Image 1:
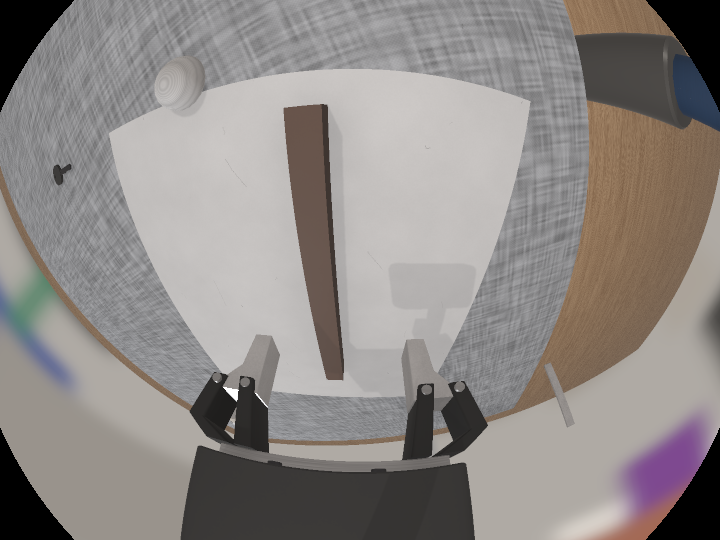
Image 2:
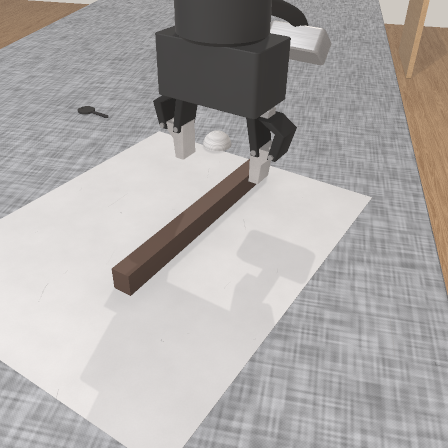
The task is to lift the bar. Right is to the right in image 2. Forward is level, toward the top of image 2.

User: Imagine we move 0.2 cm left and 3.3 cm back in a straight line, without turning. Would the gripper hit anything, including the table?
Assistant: No.
